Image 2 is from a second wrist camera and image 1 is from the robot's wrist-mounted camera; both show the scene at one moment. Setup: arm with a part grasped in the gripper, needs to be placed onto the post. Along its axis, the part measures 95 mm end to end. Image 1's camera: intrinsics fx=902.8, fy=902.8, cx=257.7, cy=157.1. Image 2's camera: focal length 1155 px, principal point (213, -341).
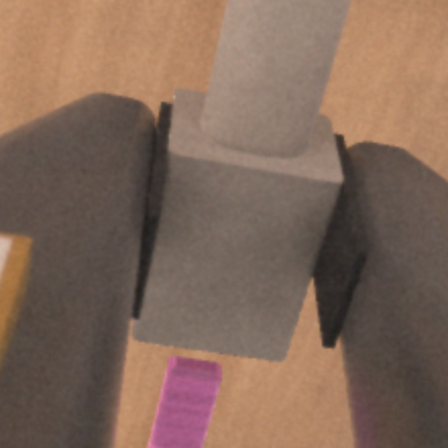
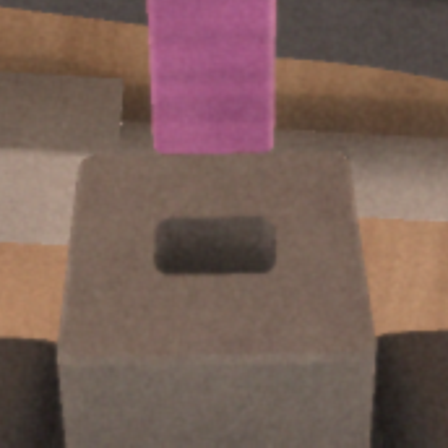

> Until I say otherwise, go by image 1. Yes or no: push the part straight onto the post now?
Yes. It's lined up and straight, so push it straight on.

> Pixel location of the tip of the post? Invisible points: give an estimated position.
(196, 364)

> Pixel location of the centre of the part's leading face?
(209, 311)

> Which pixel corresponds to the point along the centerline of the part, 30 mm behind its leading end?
(275, 55)

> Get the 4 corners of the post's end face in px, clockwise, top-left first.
(175, 355), (217, 361), (217, 372), (174, 366)

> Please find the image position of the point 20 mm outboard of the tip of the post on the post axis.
(234, 215)

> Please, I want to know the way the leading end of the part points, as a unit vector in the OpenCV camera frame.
[-0.22, 0.84, 0.49]

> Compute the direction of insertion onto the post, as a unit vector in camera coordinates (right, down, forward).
[-0.22, 0.84, 0.49]

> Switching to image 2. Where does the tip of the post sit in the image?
(213, 140)

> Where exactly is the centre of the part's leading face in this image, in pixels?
(215, 245)

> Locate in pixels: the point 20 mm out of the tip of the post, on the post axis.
(217, 396)

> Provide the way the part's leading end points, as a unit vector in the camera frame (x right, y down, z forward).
[-0.01, -0.91, -0.41]

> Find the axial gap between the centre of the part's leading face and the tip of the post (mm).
8 mm

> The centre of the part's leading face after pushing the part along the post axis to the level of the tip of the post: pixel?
(213, 140)

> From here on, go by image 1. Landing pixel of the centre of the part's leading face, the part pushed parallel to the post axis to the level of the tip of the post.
(196, 364)
